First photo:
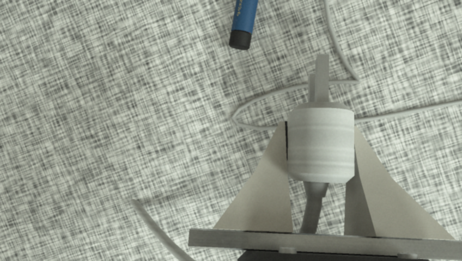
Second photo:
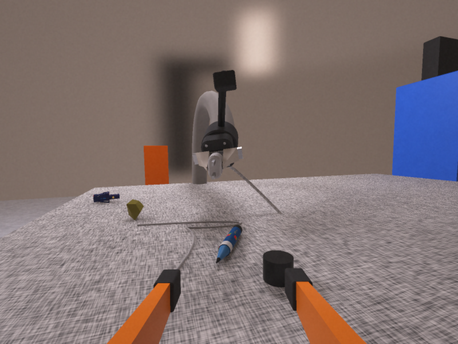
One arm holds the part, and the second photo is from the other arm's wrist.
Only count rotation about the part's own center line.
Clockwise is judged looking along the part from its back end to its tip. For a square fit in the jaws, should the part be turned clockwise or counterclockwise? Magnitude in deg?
9° clockwise

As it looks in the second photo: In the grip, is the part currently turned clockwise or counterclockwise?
clockwise

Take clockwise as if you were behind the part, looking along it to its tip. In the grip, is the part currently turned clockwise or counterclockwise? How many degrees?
9° counterclockwise
